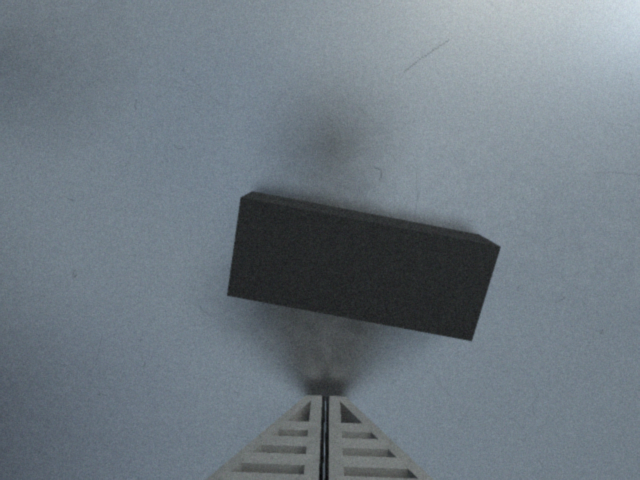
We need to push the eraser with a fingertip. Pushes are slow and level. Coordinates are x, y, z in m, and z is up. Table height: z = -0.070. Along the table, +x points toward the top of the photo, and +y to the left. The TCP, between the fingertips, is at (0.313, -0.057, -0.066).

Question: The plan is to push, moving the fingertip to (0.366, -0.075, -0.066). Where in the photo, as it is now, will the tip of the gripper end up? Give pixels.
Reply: (400, 220)

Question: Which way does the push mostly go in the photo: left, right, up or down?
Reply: up

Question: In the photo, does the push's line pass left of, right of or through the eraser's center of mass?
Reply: Right of it

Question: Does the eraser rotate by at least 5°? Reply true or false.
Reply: true
